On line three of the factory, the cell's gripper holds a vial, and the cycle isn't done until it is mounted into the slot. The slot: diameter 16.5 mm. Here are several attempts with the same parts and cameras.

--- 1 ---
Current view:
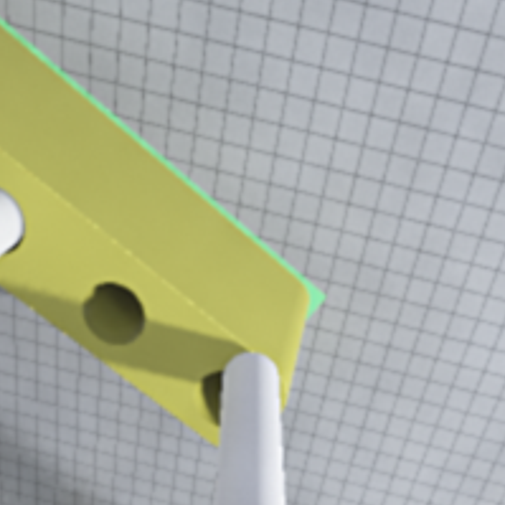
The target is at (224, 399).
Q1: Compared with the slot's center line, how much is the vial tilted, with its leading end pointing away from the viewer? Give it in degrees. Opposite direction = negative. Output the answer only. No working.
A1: +3
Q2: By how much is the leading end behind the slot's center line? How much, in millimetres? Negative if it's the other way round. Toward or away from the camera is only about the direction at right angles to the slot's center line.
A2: -10.4

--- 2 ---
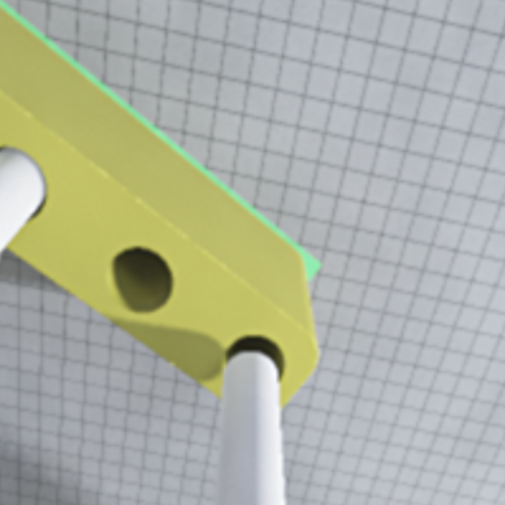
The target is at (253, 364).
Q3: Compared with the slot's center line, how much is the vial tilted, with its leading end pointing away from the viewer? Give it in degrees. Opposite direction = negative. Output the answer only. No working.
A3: 0
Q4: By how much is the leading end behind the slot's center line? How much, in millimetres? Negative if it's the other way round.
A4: +0.3

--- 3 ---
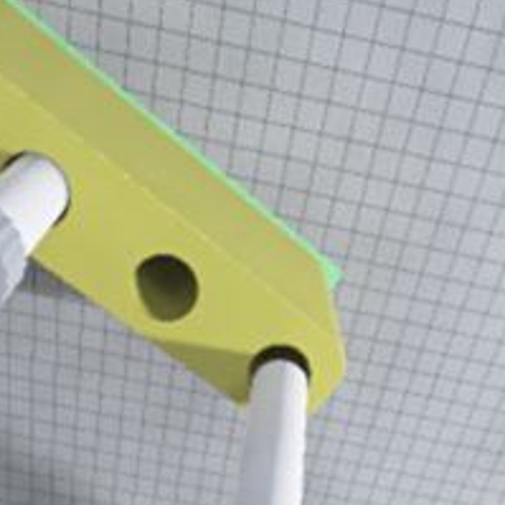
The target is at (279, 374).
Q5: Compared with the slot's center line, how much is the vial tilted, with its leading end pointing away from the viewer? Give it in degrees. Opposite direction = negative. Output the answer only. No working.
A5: +1
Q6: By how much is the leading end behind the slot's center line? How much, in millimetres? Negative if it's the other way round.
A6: +2.6

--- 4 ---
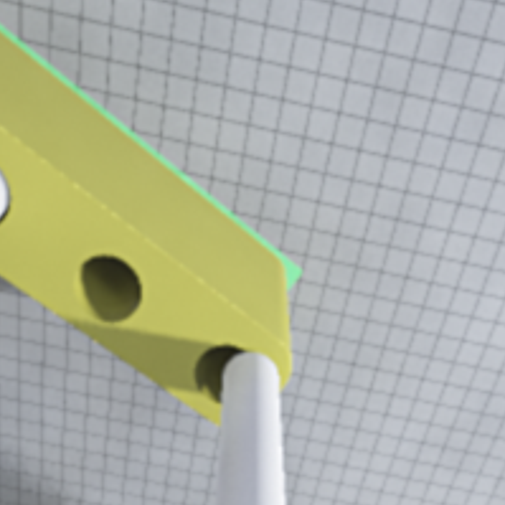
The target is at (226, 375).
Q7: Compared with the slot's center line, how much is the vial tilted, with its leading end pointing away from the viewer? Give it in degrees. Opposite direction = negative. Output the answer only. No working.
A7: 0

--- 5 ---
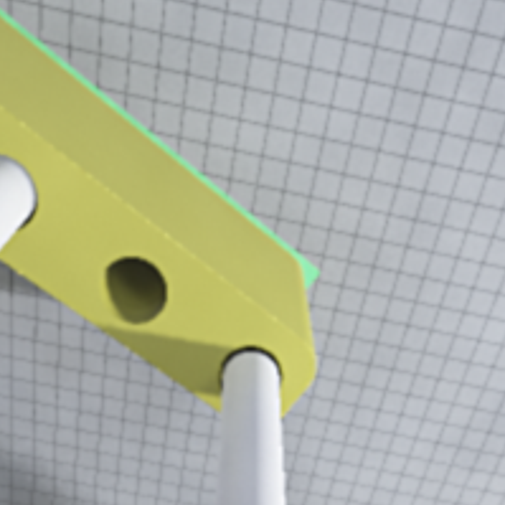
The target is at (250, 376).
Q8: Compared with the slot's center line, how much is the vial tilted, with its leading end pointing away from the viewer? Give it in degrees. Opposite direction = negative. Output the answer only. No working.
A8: 0
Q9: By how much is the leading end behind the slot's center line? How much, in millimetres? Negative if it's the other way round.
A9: 0.0

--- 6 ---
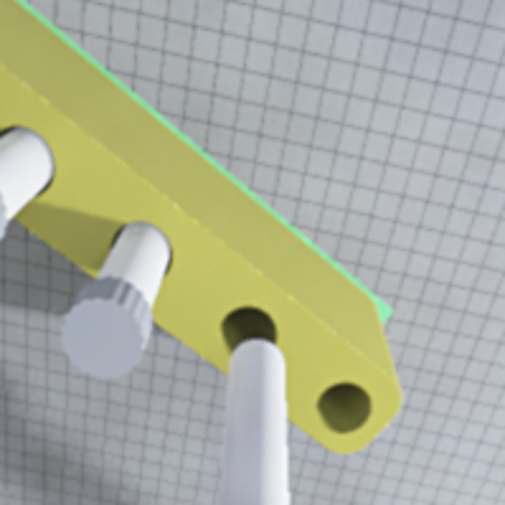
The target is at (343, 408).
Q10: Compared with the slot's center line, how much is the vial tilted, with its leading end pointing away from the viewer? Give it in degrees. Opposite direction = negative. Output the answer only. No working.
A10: -3
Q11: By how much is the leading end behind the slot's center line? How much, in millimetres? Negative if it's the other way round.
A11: -25.9

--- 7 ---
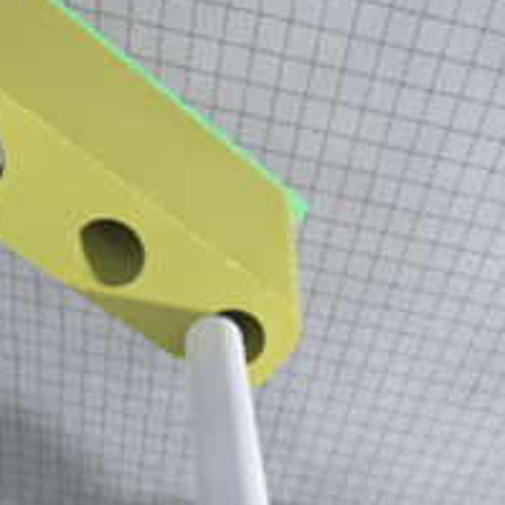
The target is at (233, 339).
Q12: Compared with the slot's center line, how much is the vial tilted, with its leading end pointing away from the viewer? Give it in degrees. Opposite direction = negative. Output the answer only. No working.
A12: +2
